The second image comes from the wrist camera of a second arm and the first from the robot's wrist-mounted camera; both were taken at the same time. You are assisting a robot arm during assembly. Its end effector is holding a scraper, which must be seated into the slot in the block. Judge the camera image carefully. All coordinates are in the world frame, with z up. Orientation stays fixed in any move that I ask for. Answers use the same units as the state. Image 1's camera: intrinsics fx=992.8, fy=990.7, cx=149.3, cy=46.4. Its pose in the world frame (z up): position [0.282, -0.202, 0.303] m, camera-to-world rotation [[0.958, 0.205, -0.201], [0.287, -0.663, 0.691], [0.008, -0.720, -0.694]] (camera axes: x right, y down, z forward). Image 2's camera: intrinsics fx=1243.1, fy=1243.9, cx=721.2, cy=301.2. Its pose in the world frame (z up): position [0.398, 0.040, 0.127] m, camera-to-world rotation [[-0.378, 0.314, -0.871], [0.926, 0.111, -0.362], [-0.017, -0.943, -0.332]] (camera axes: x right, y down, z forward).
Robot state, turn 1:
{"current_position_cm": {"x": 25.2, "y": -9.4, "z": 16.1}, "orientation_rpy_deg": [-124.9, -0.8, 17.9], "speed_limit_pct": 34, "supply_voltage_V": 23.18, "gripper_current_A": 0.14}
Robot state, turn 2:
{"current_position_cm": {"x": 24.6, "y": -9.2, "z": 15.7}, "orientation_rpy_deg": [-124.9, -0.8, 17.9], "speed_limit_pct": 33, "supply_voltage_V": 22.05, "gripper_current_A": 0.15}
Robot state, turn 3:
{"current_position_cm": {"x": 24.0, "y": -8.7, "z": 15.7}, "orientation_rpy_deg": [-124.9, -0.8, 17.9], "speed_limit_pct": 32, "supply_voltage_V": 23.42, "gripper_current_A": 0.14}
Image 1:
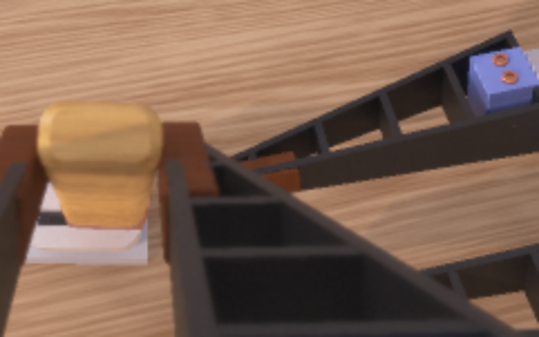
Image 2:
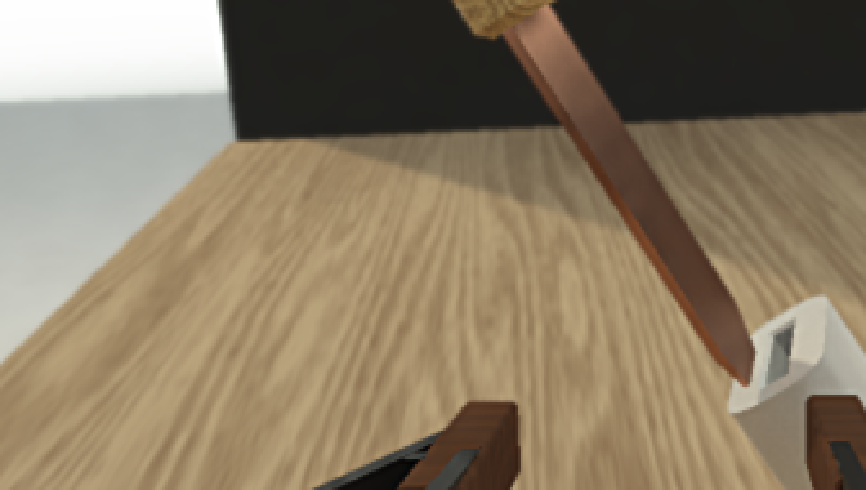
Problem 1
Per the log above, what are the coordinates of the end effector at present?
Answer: {"x": 24.0, "y": -8.7, "z": 15.7}

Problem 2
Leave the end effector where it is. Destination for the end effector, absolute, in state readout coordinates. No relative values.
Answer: {"x": 24.0, "y": -8.7, "z": 15.7}

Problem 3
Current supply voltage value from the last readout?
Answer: 23.42 V

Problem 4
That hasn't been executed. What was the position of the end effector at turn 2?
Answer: {"x": 24.6, "y": -9.2, "z": 15.7}
